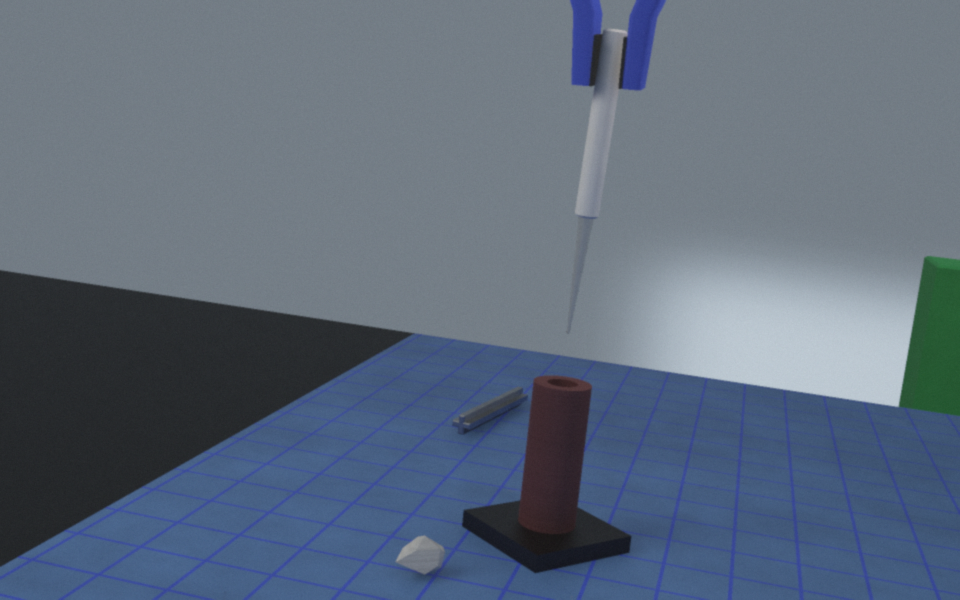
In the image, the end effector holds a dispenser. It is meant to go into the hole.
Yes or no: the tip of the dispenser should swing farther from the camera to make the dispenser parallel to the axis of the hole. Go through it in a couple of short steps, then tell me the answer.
If it were straight, the dispenser would be seen about 79° from end-on
It's seen about 76° from end-on
Its top leans 79 - 76 = 3° closer to the camera, so its tip points farther from the camera
Answer: No

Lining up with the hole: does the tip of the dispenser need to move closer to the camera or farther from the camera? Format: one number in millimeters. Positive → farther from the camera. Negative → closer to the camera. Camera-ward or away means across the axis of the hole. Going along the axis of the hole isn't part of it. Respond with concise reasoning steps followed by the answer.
Tip at [568, 333], hole at [562, 383]
Gap along the axis ≈ 22.8 mm
Pushed straight in, it lands at [562, 382]
Its miss has a component of 0.6 px farther from the camera
Scale that way ≈ 0.53 px/mm
Offset = 0.6 / 0.53 = 1.1 mm
Answer: -1.1

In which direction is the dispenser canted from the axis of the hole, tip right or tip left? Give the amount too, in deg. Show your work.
Tip at [568, 333]
50 mm back along its center line: [585, 223]
If it were straight, that would be at [580, 222]
The difference has a component of 4.5 px right
At about 2.3 px/mm, that's 4.5 / 2.3 = 2.0 mm
Its top leans asin(2.0 / 50) = 2° that way, so its tip points left
Answer: Left, 2 degrees
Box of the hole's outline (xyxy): [547, 379, 578, 387]
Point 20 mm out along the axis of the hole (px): [567, 339]
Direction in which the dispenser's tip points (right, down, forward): [-0.13, 0.96, 0.23]
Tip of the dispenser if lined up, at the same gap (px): [568, 333]
